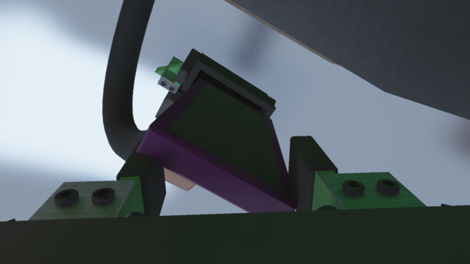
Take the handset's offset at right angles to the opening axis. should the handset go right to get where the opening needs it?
no

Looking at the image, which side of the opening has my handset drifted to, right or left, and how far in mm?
Right, 1 mm

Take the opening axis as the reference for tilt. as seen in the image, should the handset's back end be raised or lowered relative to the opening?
it should be lowered.

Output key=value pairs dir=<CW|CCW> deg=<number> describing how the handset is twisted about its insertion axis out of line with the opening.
dir=CCW deg=2

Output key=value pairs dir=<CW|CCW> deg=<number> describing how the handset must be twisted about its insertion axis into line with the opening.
dir=CW deg=2

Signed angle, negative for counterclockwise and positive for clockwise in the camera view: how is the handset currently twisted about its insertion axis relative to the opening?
-2°

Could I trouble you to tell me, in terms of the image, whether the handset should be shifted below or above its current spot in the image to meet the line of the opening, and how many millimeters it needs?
Below, 2 mm

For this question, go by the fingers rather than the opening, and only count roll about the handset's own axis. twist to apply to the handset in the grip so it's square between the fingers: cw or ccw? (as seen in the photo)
ccw

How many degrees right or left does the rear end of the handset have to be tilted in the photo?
5° right.
